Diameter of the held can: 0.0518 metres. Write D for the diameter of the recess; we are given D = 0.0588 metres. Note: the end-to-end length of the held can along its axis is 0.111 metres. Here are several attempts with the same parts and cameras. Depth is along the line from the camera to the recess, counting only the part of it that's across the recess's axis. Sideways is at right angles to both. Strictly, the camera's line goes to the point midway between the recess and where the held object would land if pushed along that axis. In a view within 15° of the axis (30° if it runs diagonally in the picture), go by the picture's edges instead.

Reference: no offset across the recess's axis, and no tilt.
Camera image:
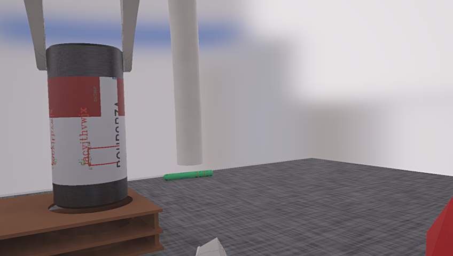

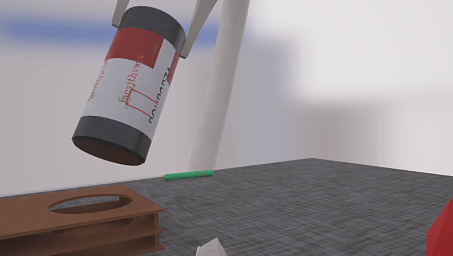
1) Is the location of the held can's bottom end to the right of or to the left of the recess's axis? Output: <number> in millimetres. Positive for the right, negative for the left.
12.2
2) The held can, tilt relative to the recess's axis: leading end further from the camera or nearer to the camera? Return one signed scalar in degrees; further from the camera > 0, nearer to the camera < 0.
-19
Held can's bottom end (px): (108, 153)
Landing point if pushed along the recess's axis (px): (110, 207)
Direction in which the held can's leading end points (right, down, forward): [-0.22, 0.90, -0.37]

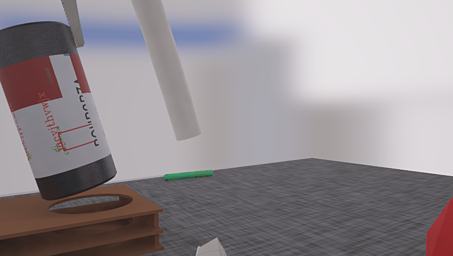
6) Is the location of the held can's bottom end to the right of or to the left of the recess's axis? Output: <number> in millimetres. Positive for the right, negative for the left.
-6.6
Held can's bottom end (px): (81, 186)
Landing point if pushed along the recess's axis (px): (82, 206)
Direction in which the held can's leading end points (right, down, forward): [0.27, 0.96, 0.12]
